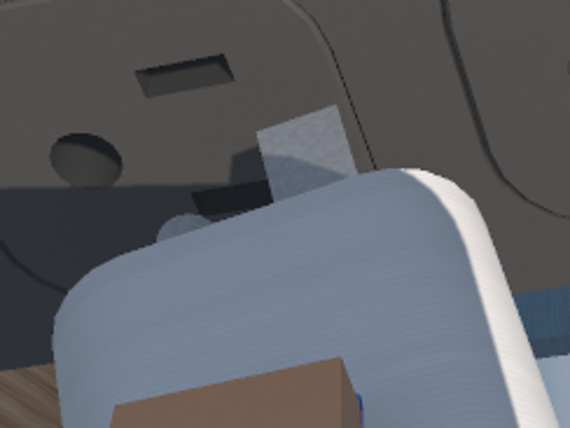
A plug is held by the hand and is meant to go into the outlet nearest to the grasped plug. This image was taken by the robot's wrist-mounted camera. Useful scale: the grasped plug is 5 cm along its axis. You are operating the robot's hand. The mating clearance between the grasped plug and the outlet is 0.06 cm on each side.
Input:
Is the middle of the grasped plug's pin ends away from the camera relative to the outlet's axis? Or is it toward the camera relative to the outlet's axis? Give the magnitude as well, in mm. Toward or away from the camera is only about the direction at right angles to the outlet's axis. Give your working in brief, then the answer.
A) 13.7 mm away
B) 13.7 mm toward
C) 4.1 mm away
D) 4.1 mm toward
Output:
Tip at (258, 211), outlet at (152, 149)
Gap along the axis ≈ 8.8 mm
Pushed straight in, it lands at (271, 135)
Its miss has a component of 39.5 px toward the camera
Scale that way ≈ 9.56 px/mm
Offset = 39.5 / 9.56 = 4.1 mm
Answer: D
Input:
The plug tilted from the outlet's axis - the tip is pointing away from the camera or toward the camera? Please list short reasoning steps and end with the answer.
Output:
Tip at (258, 211)
10 mm back along its center line: (277, 290)
If it were straight, that would be at (242, 304)
The difference has a component of 17.0 px toward the camera
At about 9.59 px/mm, that's 17.0 / 9.59 = 1.8 mm
Its rear end leans asin(1.8 / 10) = 10° that way, so its tip points away from the camera
Answer: Away
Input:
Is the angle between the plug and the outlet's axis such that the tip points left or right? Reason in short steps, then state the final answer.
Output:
Tip at (258, 211)
10 mm back along its center line: (277, 290)
If it were straight, that would be at (242, 304)
The difference has a component of 31.1 px right
At about 13.48 px/mm, that's 31.1 / 13.48 = 2.3 mm
Its rear end leans asin(2.3 / 10) = 13° that way, so its tip points left
Answer: Left
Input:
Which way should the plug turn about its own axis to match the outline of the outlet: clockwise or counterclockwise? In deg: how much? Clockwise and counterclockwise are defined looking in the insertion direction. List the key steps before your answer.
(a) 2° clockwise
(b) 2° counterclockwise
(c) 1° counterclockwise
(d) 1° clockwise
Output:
Across its tip, its midline runs from (158, 245) to (359, 177)
Matched to the outlet, that would run from (159, 248) to (358, 175)
So it's rolled about 2° clockwise
Answer: b
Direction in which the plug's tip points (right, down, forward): [-0.16, -0.72, 0.67]
